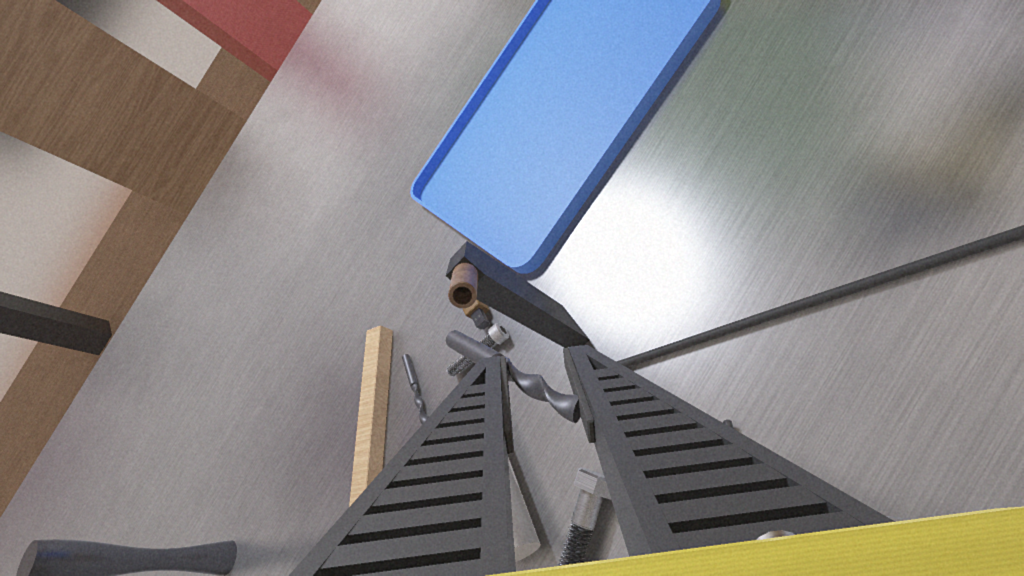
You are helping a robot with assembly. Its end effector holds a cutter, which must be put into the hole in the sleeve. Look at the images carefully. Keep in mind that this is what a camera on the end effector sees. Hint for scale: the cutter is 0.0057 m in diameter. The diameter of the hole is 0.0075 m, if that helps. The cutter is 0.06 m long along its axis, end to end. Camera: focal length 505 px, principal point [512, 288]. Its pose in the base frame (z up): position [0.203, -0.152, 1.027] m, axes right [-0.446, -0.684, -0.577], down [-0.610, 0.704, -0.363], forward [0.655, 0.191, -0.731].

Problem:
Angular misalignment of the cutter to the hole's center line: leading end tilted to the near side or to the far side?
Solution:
far side

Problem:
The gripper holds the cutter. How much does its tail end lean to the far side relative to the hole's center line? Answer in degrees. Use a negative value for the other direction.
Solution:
-12

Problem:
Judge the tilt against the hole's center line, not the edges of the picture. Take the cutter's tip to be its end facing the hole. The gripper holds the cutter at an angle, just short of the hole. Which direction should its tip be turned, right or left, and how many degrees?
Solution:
Right, 28 degrees

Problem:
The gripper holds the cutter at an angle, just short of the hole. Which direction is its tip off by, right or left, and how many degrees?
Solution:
Left, 28 degrees

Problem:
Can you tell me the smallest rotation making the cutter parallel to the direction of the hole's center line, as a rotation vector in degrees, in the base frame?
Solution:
[-14, 18, -21]

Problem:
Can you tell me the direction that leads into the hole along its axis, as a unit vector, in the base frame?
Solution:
[0.83, -0.01, -0.55]

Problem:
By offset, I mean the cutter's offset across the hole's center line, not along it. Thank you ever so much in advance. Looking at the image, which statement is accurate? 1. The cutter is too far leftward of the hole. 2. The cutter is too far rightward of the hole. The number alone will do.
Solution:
1

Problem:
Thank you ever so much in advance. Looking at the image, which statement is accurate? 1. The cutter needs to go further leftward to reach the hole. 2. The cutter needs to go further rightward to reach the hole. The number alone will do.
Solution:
2
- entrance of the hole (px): [462, 295]
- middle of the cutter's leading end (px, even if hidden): [453, 338]
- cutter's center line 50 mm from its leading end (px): [551, 394]
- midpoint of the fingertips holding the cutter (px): [535, 360]
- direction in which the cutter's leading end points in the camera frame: [-0.54, -0.17, 0.83]
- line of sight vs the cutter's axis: 30 deg
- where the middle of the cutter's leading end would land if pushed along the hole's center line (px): [460, 295]
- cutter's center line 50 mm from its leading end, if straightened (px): [438, 434]
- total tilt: 30 deg
